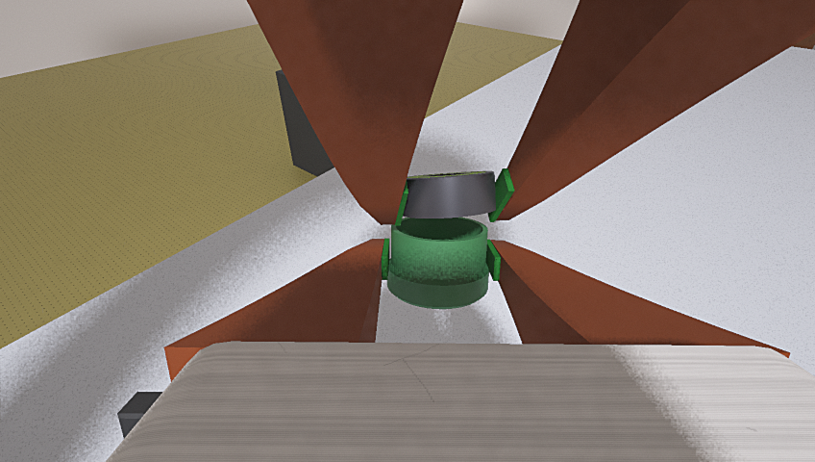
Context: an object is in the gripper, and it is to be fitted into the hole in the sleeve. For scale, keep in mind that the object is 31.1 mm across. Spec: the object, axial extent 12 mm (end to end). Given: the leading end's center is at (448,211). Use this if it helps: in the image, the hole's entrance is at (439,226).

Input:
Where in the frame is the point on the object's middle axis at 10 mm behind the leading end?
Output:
(446,181)
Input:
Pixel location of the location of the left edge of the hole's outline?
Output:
(396,225)
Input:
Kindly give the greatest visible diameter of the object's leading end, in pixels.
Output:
94 px
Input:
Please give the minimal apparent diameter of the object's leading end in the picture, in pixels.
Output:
12 px
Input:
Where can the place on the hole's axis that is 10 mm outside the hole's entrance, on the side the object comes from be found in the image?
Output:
(440,199)
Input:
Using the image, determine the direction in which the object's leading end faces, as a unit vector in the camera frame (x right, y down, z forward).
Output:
[0.07, 0.98, 0.16]
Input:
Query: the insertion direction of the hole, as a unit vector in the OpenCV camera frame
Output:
[-0.01, 0.96, 0.28]
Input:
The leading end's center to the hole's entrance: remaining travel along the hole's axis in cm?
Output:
0.8 cm
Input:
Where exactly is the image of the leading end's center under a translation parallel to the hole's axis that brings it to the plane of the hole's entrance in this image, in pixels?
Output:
(447,234)
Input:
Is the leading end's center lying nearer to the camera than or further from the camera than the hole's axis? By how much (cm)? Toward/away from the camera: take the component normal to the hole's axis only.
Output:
nearer, 1.0 cm
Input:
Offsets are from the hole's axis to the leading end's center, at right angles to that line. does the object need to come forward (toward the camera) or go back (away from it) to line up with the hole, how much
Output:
back, 10 mm
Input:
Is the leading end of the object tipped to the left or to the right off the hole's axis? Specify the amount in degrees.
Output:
right, 5.6 degrees
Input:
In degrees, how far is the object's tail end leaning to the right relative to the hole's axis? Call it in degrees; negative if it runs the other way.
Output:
-5.6
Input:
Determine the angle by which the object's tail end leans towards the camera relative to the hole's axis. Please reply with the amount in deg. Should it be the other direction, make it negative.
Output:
-6.4
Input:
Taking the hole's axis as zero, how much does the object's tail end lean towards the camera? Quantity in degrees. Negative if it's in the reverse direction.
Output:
-6.4
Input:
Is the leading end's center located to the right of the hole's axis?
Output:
yes
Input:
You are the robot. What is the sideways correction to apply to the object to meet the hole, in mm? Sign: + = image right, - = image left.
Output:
-3 mm
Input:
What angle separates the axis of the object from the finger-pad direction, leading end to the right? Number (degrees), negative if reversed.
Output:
3.7
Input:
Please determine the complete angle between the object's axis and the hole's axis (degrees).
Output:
8.5 degrees
